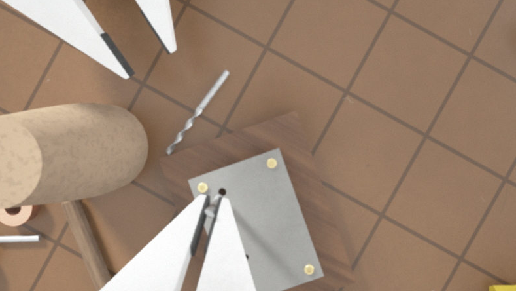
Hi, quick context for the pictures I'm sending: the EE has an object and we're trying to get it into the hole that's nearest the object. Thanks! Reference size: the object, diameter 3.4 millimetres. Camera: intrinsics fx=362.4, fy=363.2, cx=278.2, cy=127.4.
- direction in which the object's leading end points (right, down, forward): [-0.11, 0.10, 0.99]
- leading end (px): (219,198)
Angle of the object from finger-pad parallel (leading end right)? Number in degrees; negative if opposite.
-5
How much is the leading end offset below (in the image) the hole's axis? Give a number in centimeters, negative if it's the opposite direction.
0.17
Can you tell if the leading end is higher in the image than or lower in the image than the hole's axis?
lower
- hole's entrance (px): (222,192)
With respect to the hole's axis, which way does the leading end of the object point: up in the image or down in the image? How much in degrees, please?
down, 7°
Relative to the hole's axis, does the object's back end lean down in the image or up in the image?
up
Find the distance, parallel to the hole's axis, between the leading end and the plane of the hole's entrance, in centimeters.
Hard to tell from nearly end-on: roughly 0.20 to 2.00 cm. A look from the side would help.
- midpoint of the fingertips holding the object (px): (214,200)
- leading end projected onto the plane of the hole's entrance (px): (220,196)
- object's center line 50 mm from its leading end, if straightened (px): (193,231)
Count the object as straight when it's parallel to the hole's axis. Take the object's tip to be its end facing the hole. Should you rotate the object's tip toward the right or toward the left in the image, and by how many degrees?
Toward the right, 6°
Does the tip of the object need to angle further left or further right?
Further right
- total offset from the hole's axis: 0.19 cm
